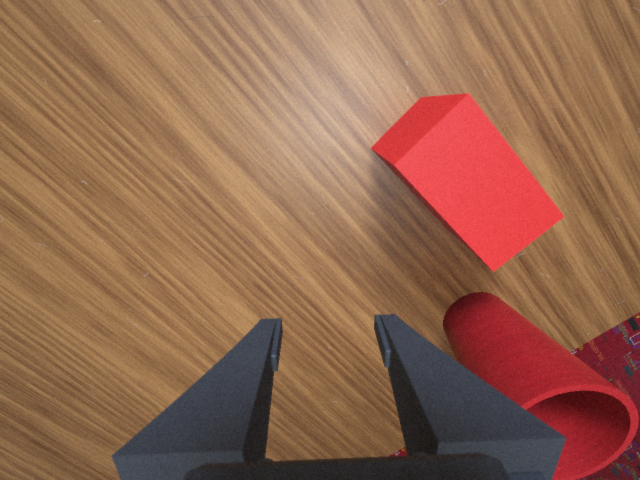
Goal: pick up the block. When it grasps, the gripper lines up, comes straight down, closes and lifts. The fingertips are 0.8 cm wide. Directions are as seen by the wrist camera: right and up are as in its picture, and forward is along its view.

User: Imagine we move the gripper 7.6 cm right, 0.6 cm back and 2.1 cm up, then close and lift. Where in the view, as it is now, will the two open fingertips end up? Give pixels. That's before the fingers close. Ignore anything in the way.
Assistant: (453, 280) and (548, 277)

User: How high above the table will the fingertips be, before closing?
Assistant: 6.7 cm

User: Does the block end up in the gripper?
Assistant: No
